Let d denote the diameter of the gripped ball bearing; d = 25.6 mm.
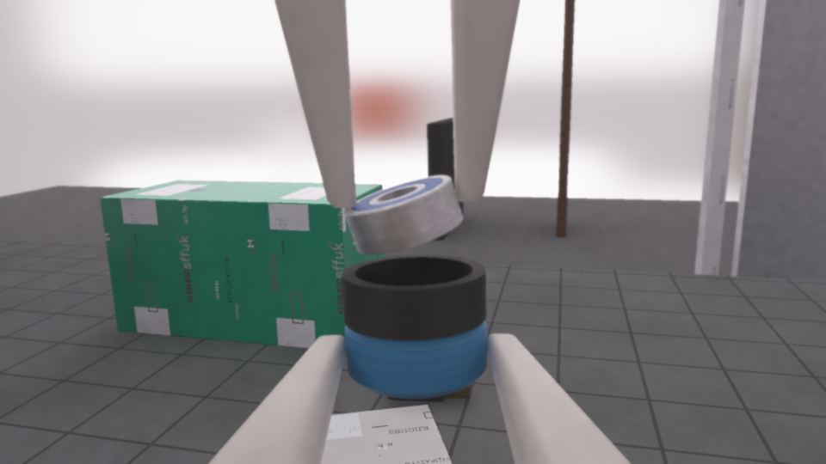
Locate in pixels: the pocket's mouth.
[413, 270]
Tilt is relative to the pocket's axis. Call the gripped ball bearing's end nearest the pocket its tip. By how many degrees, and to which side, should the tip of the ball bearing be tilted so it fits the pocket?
15.4° to the left
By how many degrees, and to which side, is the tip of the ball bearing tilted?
15.4° to the right
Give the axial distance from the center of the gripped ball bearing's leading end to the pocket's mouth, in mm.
7.3 mm
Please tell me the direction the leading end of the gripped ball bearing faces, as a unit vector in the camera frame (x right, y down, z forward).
[0.30, 0.92, 0.24]
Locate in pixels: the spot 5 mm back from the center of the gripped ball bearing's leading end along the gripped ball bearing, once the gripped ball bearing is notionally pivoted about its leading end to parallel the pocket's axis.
[409, 211]
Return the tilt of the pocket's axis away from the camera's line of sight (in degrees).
76.0°
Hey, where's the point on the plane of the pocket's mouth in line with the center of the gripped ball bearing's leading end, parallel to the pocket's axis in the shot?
[410, 263]
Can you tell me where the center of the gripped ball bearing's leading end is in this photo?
[409, 232]
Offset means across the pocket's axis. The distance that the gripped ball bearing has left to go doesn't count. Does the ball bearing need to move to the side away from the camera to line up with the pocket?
No
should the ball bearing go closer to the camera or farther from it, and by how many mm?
closer to the camera, 6.7 mm
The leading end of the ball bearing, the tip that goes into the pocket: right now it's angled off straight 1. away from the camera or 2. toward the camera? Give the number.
1
